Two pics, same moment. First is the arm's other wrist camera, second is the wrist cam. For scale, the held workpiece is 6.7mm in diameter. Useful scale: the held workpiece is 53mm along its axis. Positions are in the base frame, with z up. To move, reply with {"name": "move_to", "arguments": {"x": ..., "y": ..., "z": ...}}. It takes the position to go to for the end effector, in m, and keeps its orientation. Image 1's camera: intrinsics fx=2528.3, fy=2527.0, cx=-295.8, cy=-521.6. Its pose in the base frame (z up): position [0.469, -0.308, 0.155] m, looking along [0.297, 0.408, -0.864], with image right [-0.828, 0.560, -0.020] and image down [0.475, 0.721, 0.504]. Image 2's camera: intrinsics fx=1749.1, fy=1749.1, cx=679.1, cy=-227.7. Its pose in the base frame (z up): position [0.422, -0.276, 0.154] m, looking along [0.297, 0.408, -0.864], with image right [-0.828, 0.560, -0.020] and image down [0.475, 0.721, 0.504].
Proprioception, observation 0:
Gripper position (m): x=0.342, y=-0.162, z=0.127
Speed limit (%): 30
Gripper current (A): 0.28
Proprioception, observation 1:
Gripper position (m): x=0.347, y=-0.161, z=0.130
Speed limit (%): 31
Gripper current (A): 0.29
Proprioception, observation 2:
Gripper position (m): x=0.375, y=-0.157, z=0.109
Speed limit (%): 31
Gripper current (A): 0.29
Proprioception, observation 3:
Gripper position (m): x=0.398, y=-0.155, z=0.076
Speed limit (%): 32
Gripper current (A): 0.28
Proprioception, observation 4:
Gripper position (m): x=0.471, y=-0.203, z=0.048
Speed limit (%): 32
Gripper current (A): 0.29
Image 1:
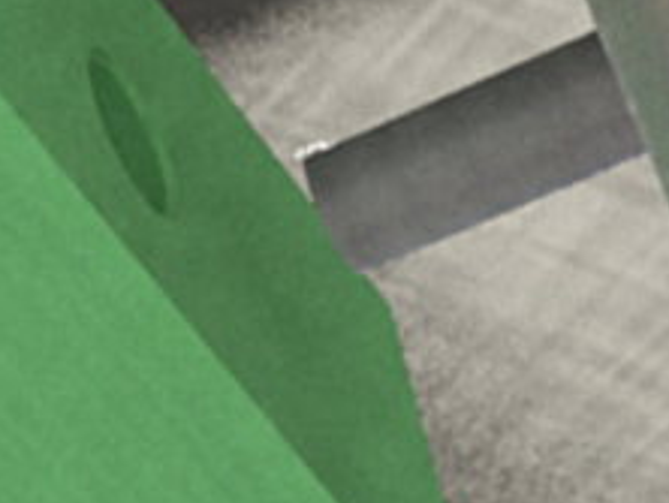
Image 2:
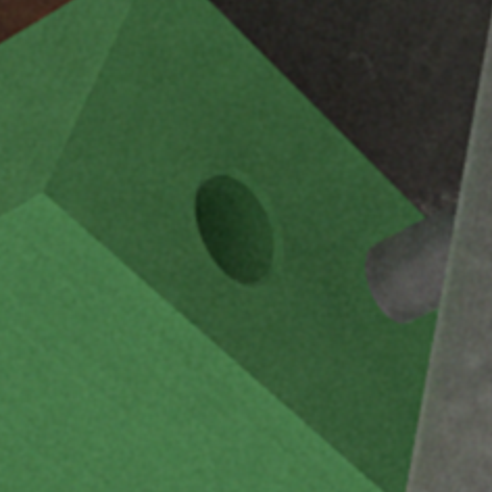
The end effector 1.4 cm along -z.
{"name": "move_to", "arguments": {"x": 0.471, "y": -0.203, "z": 0.034}}
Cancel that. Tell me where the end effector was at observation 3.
x=0.398, y=-0.155, z=0.076
